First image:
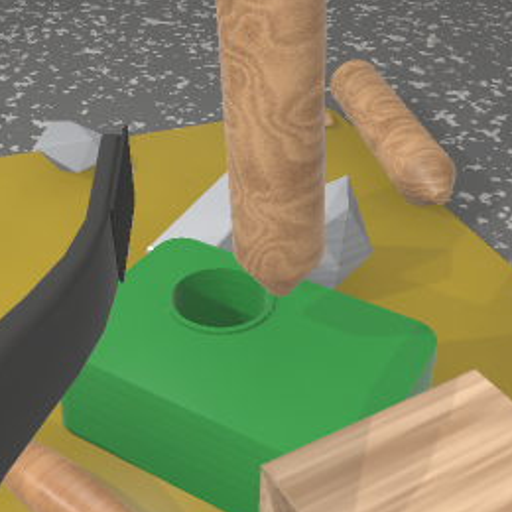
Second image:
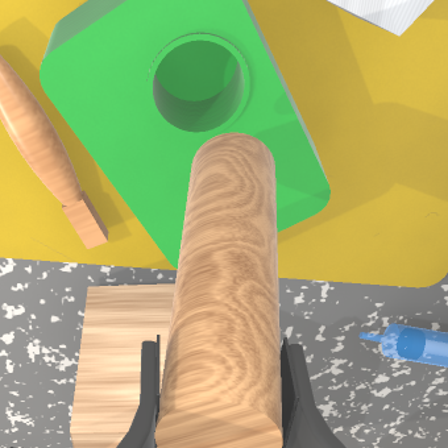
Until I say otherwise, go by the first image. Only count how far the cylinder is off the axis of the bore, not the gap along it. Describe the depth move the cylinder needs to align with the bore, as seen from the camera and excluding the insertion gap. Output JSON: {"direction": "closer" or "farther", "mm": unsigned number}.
{"direction": "farther", "mm": 6.8}
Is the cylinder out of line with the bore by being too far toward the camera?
Yes
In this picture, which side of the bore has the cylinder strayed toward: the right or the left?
It has strayed toward the right.
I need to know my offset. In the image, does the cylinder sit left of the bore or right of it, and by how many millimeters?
Right of it, 16.8 mm
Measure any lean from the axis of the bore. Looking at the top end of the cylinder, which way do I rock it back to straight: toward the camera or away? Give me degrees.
Away from the camera, 5°
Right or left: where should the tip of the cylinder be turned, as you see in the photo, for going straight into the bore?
left
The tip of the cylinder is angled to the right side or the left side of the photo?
It is angled to the right side.
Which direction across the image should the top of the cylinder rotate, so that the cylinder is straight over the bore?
Right
